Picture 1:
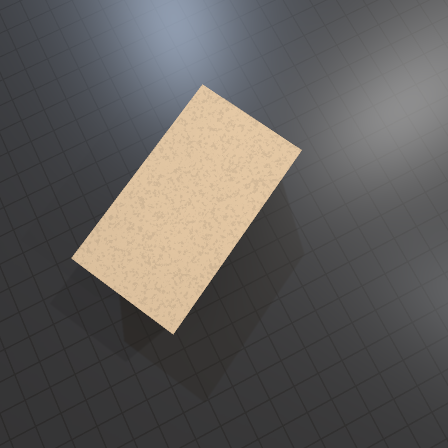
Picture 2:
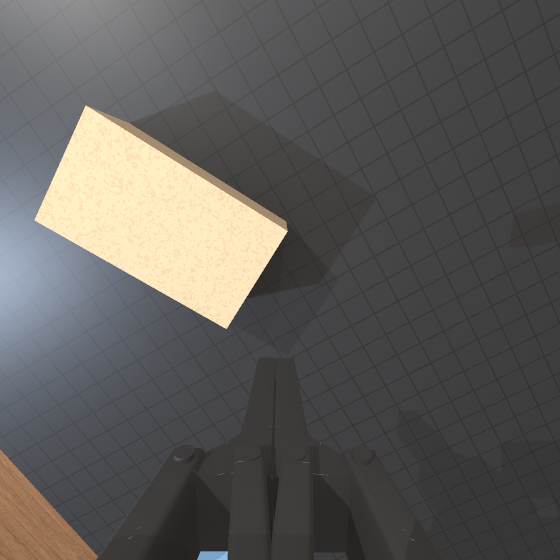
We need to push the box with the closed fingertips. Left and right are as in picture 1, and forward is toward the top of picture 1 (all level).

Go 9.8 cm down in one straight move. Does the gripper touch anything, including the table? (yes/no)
no
